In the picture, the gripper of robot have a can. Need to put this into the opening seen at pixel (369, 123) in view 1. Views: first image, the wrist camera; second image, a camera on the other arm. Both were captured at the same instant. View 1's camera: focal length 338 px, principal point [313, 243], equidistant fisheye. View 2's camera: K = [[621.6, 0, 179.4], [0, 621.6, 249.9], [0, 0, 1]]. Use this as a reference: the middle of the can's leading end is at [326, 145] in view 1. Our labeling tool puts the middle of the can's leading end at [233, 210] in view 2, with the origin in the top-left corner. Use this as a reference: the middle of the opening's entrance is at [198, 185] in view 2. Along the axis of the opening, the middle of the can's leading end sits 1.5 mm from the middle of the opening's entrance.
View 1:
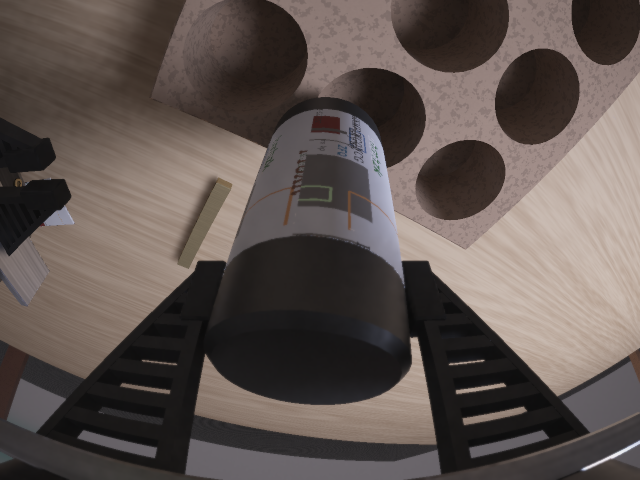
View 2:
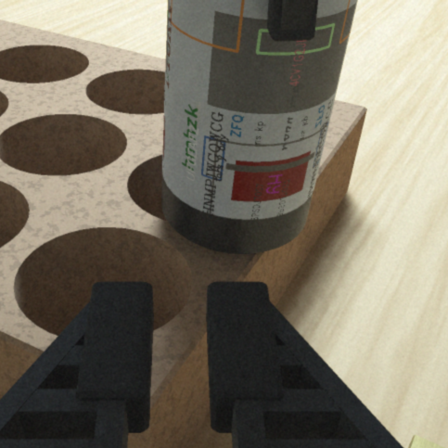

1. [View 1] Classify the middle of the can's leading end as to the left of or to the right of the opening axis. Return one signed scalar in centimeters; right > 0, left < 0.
-1.7

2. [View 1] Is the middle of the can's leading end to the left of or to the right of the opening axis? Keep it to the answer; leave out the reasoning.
Left
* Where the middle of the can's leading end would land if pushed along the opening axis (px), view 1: [326, 143]
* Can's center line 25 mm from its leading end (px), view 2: [243, 131]
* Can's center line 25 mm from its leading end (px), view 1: [323, 183]
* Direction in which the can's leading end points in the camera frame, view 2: [-0.04, 0.74, 0.67]

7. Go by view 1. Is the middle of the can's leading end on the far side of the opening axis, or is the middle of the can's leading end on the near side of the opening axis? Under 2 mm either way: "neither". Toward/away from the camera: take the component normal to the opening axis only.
Far side
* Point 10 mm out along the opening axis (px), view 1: [373, 135]
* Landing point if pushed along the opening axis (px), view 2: [232, 215]
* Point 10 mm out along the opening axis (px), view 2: [200, 155]
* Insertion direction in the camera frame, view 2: [-0.04, 0.79, 0.61]
